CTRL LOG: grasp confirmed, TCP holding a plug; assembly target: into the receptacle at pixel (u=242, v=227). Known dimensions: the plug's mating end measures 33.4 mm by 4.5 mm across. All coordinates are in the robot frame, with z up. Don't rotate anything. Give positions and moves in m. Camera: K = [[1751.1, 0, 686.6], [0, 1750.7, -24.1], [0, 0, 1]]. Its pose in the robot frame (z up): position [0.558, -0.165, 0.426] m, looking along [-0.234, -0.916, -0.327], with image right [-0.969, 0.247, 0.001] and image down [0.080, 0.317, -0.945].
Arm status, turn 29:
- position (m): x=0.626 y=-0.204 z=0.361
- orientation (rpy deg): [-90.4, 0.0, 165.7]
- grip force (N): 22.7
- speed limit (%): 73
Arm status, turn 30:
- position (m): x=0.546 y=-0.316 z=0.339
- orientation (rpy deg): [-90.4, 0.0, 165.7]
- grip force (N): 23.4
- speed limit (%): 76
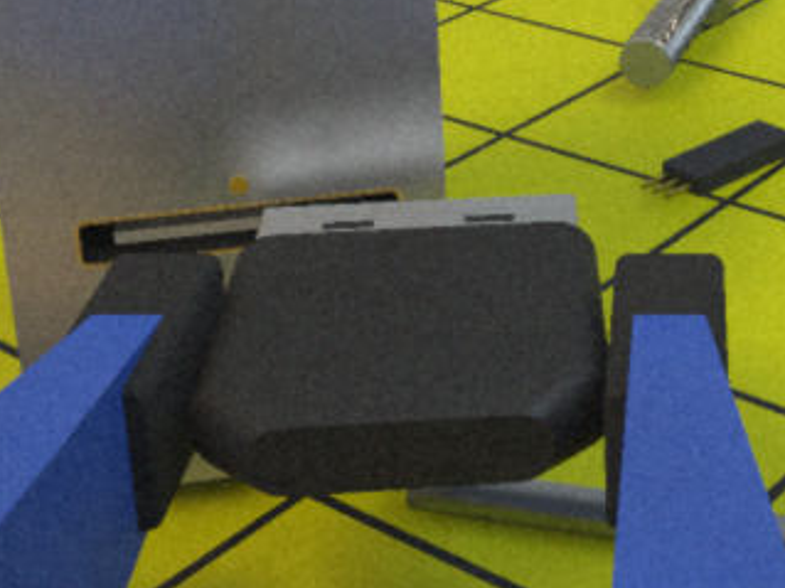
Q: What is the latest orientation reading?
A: [-90.4, 0.0, 165.7]
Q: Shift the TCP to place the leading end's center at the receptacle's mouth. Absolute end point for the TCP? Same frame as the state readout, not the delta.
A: x=0.565 y=-0.321 z=0.338
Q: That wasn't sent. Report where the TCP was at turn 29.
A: x=0.626 y=-0.204 z=0.361
